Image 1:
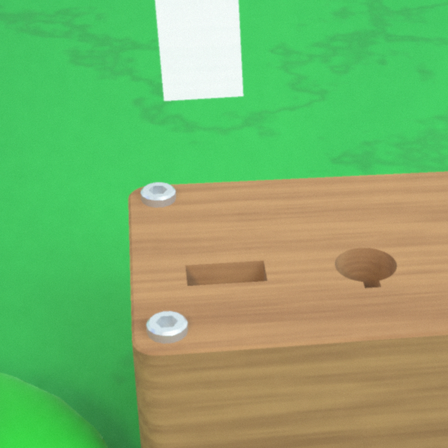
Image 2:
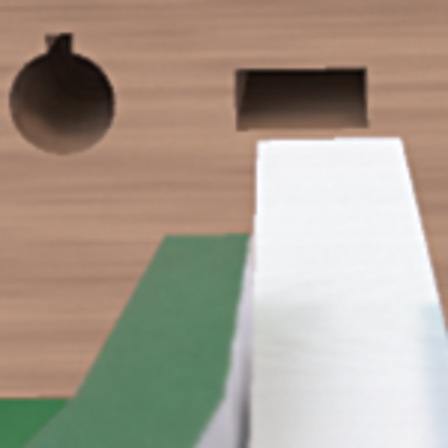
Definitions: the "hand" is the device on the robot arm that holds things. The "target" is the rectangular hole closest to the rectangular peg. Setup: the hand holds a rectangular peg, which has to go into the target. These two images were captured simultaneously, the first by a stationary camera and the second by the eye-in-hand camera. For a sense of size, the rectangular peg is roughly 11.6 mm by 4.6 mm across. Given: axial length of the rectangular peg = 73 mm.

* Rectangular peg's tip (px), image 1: [202, 91]
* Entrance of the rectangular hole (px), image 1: [226, 273]
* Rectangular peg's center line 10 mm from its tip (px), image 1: [198, 28]
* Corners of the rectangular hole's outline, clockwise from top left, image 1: [185, 265], [263, 260], [267, 281], [187, 286]
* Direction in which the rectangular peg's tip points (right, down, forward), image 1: [-0.02, 0.83, 0.55]
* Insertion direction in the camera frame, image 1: [-0.05, 0.82, 0.56]
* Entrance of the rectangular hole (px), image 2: [301, 99]
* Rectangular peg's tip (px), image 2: [329, 167]
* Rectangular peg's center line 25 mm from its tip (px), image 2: [339, 265]
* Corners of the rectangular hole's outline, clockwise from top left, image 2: [234, 69], [367, 67], [368, 128], [235, 130]
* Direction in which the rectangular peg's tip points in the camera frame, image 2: [0.00, -0.22, 0.97]
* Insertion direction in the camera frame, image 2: [0.03, -0.21, 0.98]
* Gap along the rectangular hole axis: 34.4 mm
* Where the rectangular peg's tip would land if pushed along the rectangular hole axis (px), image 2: [329, 77]
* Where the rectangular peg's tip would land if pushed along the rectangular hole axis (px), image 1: [210, 281]
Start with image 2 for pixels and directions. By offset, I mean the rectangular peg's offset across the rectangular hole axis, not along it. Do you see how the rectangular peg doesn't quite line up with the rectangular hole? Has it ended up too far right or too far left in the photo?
It's ended up too far right.
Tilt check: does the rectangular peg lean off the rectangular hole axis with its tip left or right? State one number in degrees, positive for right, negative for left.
-2
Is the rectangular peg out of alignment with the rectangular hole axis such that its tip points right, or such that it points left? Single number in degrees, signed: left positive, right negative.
2
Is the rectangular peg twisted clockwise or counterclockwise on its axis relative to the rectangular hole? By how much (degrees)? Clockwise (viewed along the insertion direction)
0°
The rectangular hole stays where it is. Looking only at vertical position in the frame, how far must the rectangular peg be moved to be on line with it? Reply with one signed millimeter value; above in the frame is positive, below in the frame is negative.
-2.3 mm
